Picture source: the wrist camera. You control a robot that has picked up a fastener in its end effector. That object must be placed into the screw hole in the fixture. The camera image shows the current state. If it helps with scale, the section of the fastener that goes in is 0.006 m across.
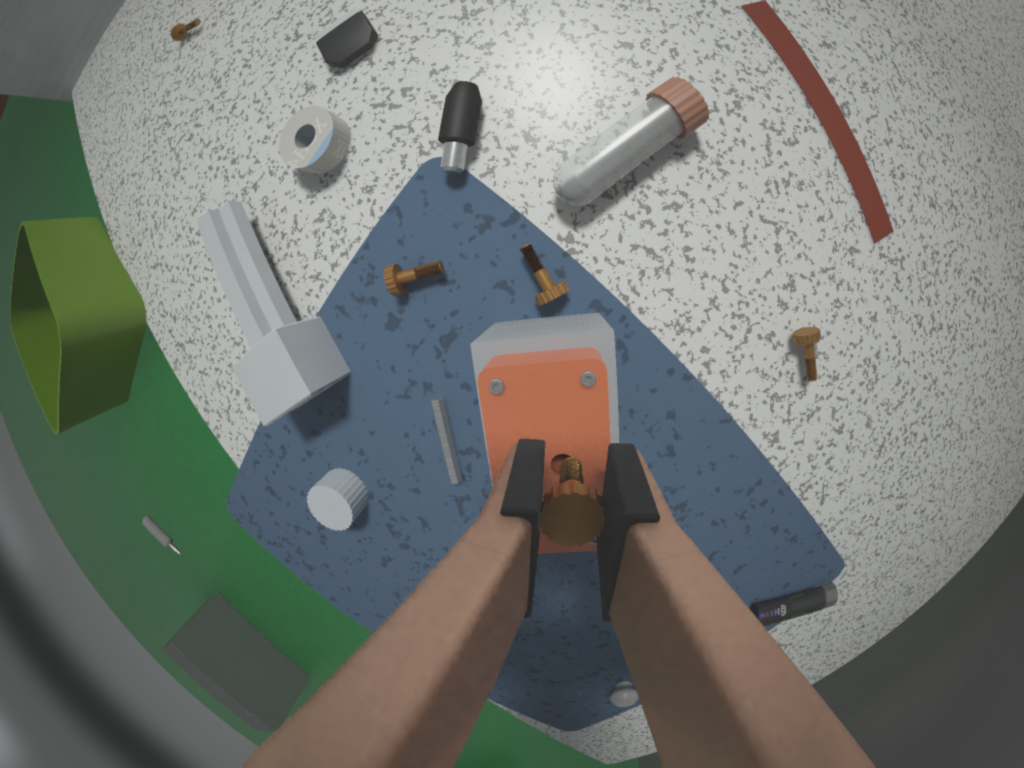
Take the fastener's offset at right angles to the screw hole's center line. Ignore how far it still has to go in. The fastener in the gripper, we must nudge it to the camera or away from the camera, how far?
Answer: Away from the camera, 6 mm.
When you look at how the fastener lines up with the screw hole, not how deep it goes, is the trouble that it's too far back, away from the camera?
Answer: No
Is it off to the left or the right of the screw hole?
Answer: right
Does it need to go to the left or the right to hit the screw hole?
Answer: left
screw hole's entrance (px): (562, 464)
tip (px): (571, 466)
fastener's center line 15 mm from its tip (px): (571, 497)
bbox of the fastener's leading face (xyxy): [560, 457, 581, 476]
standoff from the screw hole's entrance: 13 mm
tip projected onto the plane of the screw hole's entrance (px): (570, 445)
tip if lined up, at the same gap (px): (562, 487)
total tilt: 0°
